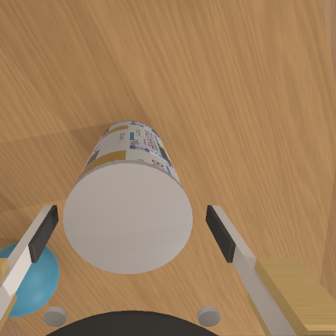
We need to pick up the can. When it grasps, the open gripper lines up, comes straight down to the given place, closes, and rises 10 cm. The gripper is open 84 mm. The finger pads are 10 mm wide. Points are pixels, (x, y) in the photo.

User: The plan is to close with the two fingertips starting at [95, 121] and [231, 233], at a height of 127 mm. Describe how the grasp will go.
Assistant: The fingers miss it, and close on air.
